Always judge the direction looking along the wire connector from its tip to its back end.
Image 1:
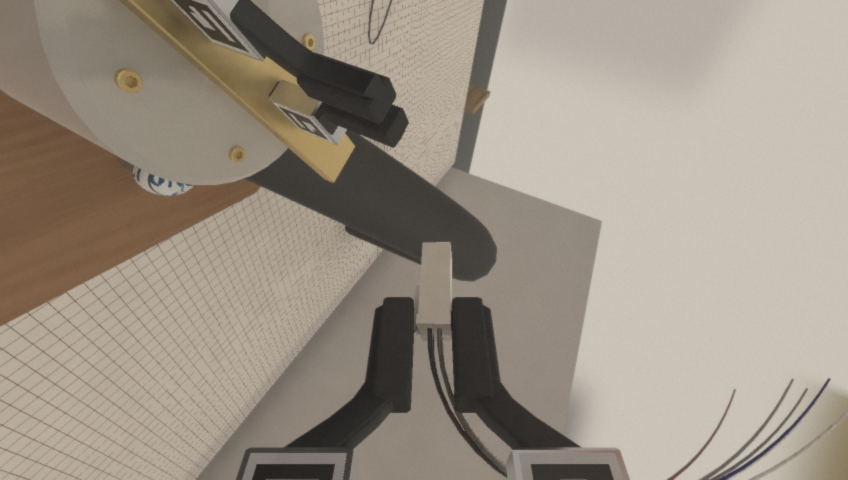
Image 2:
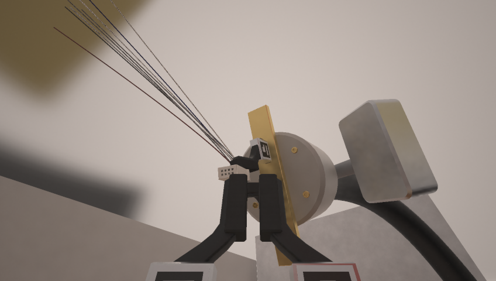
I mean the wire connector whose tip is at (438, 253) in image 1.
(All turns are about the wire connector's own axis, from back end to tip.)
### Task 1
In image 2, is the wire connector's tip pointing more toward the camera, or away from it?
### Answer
toward
